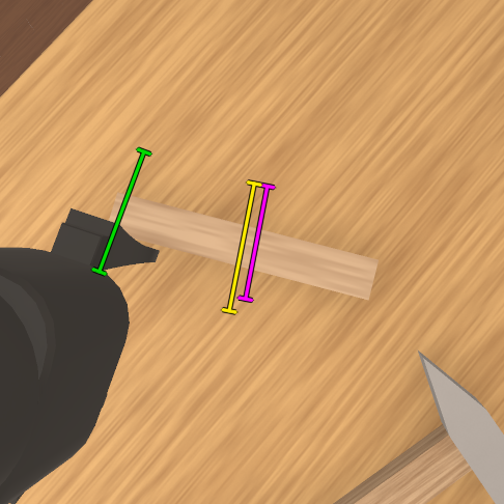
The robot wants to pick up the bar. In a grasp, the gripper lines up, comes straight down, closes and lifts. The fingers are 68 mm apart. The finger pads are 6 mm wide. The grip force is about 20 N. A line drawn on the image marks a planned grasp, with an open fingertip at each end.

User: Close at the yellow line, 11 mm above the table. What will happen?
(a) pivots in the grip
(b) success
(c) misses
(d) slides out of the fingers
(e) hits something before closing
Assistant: b
